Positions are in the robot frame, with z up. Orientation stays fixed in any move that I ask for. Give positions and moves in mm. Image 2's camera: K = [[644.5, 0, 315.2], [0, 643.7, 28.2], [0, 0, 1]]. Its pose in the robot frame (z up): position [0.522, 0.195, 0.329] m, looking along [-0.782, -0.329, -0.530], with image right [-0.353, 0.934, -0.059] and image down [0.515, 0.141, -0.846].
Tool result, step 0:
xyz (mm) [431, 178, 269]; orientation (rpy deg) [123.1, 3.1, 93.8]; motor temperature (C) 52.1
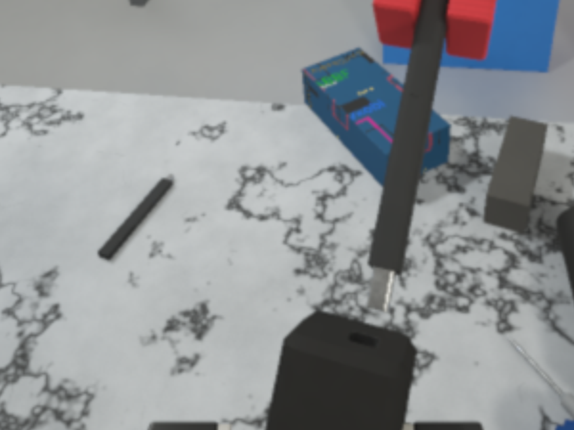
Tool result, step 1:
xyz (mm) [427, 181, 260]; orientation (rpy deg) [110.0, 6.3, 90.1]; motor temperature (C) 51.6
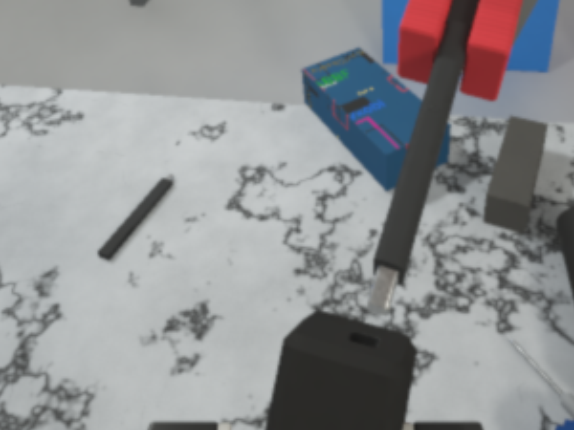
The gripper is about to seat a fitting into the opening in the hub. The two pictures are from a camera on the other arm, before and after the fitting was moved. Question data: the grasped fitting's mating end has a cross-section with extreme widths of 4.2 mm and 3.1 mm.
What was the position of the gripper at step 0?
[431, 178, 269]
